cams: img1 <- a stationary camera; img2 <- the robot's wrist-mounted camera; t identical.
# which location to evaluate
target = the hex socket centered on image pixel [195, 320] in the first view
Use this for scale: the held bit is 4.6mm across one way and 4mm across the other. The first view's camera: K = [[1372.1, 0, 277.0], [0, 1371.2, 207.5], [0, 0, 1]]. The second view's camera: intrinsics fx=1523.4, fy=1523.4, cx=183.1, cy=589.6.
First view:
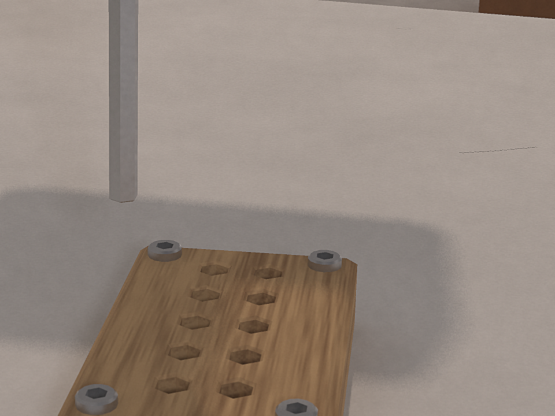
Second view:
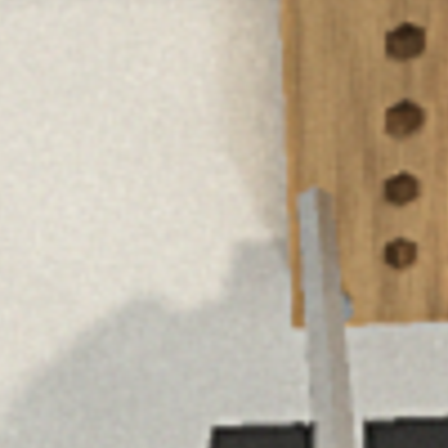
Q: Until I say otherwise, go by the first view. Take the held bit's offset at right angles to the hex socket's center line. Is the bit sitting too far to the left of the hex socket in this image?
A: Yes
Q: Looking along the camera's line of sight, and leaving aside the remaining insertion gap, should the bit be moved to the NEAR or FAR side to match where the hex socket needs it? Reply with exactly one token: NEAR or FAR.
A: NEAR
